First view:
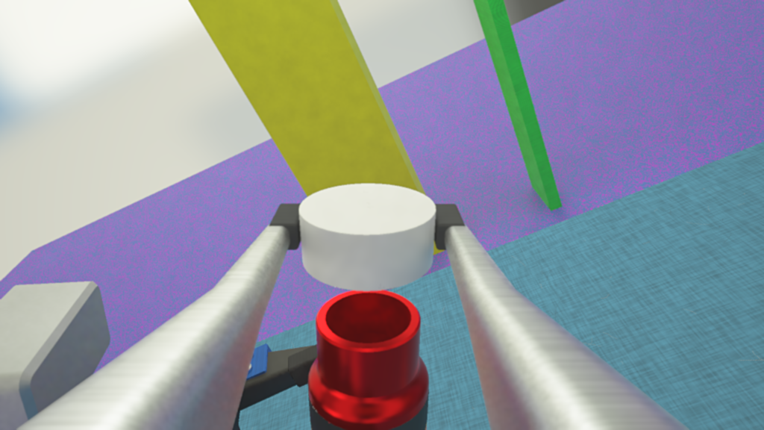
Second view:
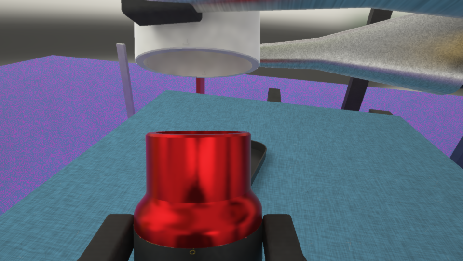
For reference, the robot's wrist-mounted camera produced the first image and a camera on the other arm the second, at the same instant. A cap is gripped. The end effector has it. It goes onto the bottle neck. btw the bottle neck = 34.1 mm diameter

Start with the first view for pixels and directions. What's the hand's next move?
It's lined up and straight, so guide it straight on.
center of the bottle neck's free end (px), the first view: (368, 315)
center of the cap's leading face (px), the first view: (368, 256)
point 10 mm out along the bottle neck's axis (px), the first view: (368, 289)
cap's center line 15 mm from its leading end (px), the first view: (367, 211)
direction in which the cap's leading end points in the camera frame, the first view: [-0.01, 0.92, 0.39]
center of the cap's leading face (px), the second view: (199, 66)
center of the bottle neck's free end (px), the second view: (199, 132)
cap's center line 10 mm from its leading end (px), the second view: (199, 36)
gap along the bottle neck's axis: 21.5 mm
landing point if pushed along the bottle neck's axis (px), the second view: (199, 132)
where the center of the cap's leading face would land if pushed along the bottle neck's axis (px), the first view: (368, 315)
